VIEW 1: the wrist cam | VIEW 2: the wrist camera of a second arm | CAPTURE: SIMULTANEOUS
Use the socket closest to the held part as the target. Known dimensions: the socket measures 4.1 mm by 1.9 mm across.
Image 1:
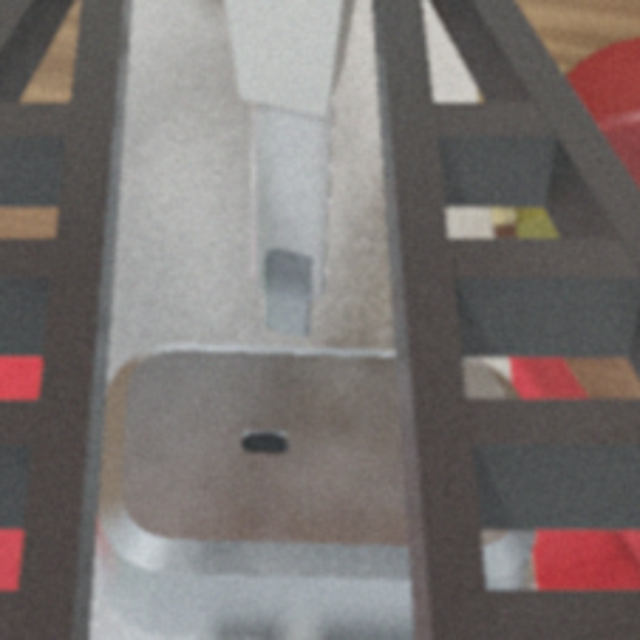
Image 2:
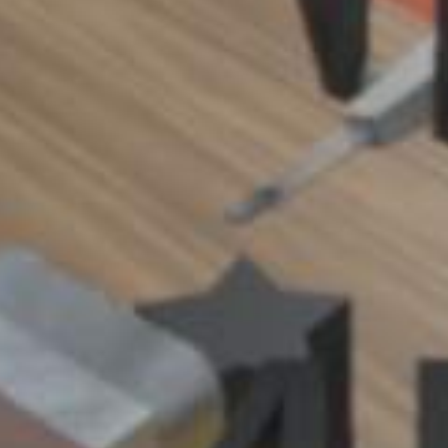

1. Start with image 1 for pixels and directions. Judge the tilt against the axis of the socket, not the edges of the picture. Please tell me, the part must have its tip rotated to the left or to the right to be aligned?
To the left.

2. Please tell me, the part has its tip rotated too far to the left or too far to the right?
Too far to the right.

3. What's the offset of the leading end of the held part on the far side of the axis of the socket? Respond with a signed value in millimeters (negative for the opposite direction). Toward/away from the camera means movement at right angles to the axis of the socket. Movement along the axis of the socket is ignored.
-5.1

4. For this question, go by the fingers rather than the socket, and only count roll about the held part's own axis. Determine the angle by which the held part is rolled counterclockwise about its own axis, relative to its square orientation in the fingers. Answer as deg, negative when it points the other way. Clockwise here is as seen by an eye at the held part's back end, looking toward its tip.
-17

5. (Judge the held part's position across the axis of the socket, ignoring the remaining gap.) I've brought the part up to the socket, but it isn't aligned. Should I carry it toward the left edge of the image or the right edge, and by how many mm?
The left edge, 0.8 mm

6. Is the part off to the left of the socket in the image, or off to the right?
It's off to the right.

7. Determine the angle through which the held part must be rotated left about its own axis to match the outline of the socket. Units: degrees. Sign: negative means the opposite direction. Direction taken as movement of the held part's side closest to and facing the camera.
-17

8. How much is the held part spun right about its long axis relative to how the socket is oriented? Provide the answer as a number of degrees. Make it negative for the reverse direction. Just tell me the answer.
-17
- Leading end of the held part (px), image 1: (288, 326)
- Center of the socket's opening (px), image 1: (265, 442)
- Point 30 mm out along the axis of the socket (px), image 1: (287, 230)
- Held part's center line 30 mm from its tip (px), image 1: (293, 52)
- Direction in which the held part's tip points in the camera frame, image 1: [0.00, 0.77, 0.64]
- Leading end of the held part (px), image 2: (233, 220)
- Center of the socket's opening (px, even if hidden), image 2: (92, 345)
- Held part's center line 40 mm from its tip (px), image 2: (417, 94)
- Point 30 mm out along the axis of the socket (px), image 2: (262, 232)
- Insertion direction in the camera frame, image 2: [-0.65, 0.50, -0.58]
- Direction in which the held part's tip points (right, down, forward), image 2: [-0.60, 0.50, -0.62]
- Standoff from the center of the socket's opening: 24.6 mm
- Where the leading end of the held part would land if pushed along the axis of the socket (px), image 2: (89, 313)
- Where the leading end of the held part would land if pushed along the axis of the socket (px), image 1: (269, 494)

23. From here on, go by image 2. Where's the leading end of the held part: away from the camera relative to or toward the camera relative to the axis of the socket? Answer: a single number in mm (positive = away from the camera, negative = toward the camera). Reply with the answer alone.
-3.9
